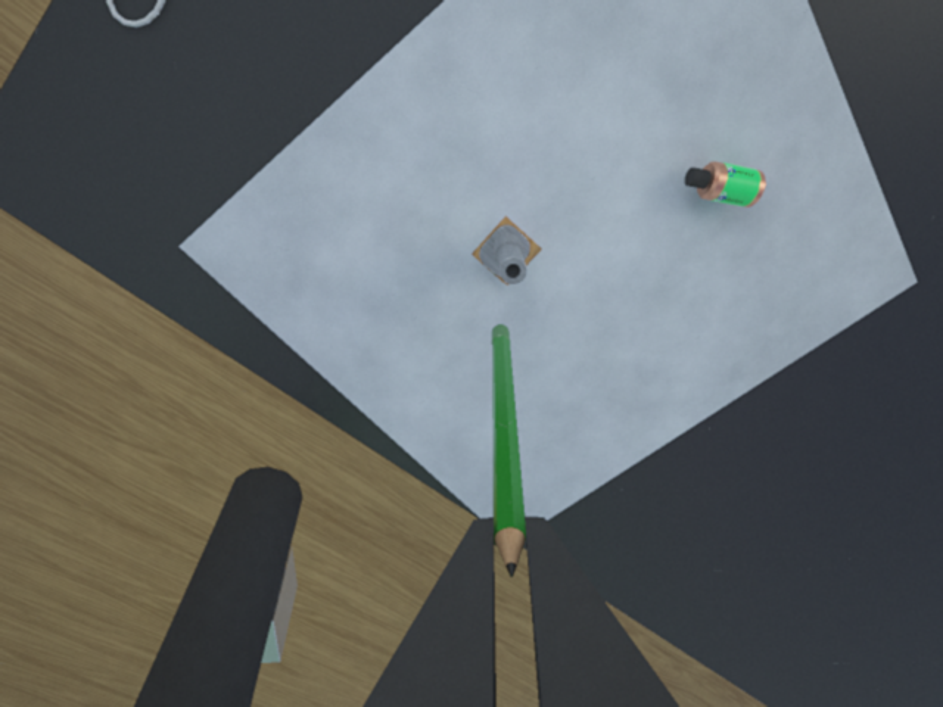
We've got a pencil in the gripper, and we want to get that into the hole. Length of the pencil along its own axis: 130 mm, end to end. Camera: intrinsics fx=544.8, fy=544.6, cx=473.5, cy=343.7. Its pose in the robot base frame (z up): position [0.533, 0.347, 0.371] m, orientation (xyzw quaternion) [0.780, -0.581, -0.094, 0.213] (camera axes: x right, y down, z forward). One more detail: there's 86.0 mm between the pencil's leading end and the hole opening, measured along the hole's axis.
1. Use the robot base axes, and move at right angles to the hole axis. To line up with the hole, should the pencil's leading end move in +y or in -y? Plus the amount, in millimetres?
7 mm -y
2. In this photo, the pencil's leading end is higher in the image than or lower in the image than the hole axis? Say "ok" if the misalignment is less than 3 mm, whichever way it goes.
lower
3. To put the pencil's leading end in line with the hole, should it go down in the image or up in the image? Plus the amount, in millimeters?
6 mm up
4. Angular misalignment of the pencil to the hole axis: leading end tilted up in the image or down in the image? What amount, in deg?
3° up
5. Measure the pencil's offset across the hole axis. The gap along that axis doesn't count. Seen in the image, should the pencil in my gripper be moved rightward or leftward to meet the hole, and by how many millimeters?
Rightward, 10 mm
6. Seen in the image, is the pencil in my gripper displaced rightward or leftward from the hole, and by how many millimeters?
Leftward, 10 mm
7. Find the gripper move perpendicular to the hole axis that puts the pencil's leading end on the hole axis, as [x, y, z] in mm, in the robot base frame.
[9.1, -7.1, 0.4]
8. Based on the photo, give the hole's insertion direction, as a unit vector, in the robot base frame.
[-0.06, -0.14, -0.99]
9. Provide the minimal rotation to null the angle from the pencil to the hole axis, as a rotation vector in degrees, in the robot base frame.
[0, 3, 0]
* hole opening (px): (513, 271)
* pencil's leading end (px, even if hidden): (500, 331)
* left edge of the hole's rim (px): (505, 270)
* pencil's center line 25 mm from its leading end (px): (501, 356)
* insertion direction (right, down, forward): [0.02, -0.35, 0.94]
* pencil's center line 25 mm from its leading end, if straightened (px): (502, 353)
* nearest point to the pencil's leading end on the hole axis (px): (523, 316)
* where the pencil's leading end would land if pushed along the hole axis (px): (495, 282)
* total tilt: 3°
